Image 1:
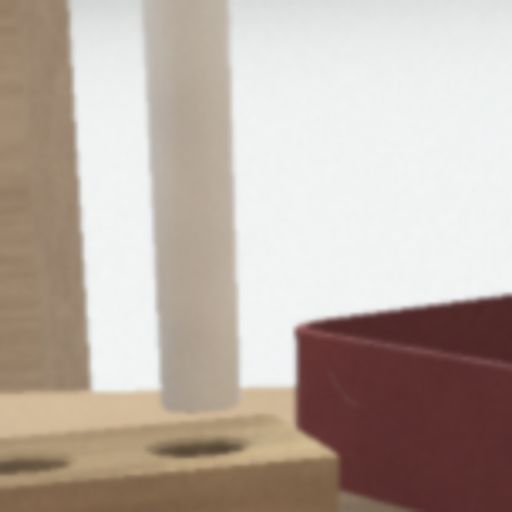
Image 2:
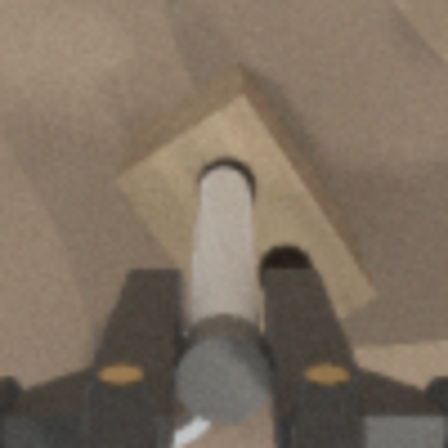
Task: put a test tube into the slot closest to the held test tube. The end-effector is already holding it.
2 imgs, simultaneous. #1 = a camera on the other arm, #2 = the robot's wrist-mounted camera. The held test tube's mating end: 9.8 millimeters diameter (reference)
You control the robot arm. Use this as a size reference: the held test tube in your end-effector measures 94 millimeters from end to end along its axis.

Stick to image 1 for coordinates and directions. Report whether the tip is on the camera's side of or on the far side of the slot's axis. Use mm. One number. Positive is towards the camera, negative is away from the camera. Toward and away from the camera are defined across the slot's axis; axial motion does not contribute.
-0.5
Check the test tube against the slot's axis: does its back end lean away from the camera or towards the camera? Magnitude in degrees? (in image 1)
0 degrees
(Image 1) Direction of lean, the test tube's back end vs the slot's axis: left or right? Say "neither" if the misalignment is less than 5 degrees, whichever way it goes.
neither
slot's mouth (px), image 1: (198, 446)
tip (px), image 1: (201, 406)
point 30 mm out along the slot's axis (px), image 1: (187, 181)
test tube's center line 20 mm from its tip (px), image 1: (194, 230)
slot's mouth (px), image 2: (227, 187)
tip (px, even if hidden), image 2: (224, 191)
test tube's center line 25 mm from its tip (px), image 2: (224, 227)
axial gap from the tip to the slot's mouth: 4.6 mm
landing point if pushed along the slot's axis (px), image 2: (224, 185)
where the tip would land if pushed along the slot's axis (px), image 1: (202, 445)
